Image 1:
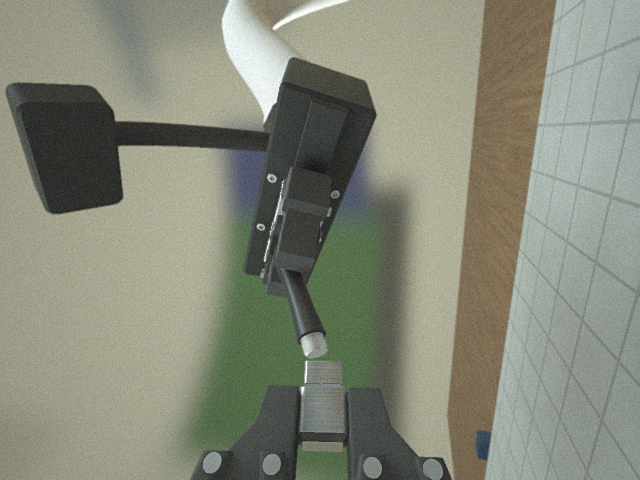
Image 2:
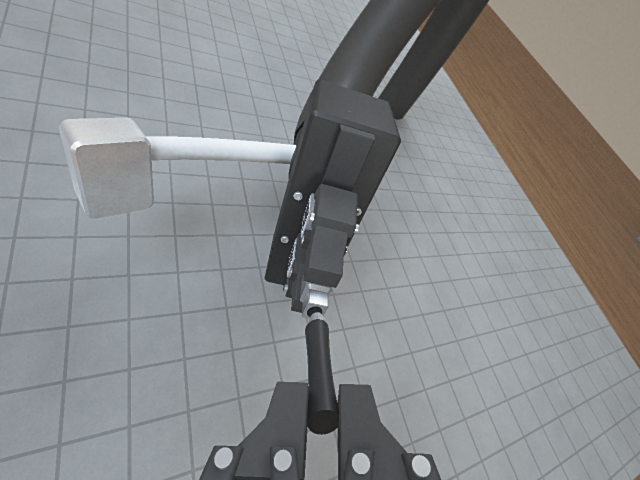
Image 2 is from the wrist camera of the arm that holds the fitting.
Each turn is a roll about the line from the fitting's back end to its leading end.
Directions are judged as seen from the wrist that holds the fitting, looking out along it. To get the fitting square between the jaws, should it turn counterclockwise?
yes

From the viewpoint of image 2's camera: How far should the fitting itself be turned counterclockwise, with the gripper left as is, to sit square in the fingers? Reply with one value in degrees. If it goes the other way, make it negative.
15.2

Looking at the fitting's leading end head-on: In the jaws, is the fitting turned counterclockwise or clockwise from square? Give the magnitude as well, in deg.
15.2° counterclockwise
